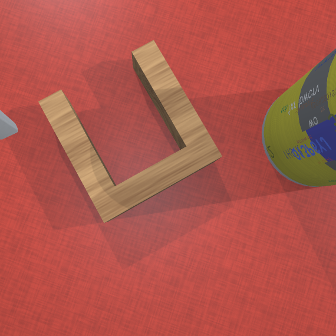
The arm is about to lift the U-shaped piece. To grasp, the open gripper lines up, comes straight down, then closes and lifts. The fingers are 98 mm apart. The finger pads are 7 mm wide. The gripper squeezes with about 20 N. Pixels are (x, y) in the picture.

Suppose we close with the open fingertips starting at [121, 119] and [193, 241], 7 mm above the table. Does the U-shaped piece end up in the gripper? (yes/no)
yes
